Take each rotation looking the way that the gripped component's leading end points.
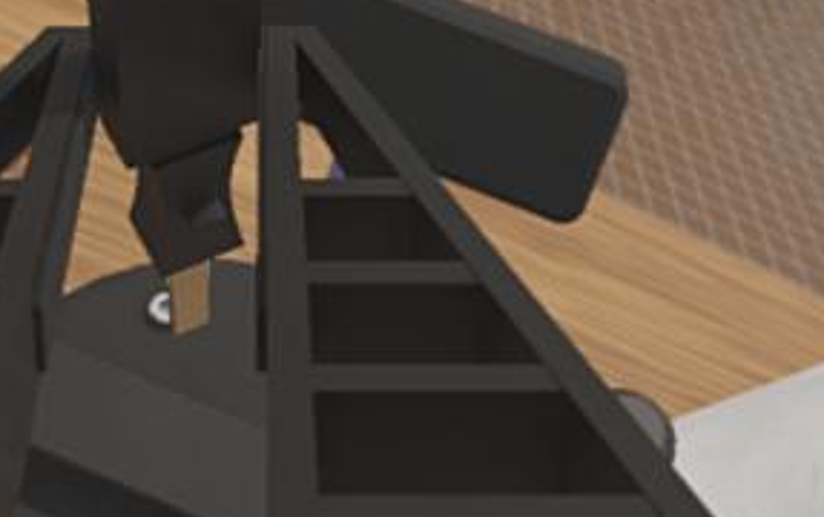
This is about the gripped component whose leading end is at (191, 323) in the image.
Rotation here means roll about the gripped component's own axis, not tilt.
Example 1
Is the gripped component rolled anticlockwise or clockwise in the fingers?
Anticlockwise
